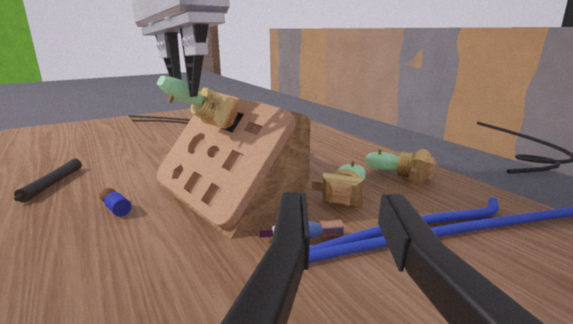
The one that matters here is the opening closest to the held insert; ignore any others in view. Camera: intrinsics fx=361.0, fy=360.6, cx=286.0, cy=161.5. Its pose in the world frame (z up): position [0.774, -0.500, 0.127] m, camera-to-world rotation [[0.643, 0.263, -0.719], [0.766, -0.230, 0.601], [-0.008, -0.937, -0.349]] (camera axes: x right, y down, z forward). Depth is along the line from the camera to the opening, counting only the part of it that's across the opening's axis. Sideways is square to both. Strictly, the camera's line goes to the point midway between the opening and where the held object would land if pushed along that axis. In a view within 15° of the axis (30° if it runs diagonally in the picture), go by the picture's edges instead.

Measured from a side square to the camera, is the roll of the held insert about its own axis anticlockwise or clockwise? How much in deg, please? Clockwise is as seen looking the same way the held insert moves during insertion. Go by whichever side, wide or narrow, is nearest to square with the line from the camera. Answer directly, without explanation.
anticlockwise, 7.5°
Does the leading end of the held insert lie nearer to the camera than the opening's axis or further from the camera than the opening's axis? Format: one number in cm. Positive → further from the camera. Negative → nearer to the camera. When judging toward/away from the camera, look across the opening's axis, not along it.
-0.1
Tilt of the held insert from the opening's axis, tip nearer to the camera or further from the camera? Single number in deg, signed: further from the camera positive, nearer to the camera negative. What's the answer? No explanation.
-4.1
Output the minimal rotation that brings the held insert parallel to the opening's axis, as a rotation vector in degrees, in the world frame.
[-9, 4, 4]
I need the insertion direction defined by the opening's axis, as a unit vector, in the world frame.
[0.00, 0.74, -0.67]
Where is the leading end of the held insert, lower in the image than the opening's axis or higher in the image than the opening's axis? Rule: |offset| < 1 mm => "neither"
higher
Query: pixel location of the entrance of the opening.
(232, 121)
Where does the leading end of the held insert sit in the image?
(232, 118)
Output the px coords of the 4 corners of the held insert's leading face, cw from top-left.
(231, 112), (237, 113), (232, 124), (226, 123)
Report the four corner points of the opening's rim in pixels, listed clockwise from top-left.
(232, 111), (243, 114), (232, 131), (221, 127)
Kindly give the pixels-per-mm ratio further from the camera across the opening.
0.7
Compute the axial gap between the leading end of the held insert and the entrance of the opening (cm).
0.2 cm
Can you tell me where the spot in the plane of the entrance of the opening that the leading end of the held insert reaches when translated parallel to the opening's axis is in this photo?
(234, 120)
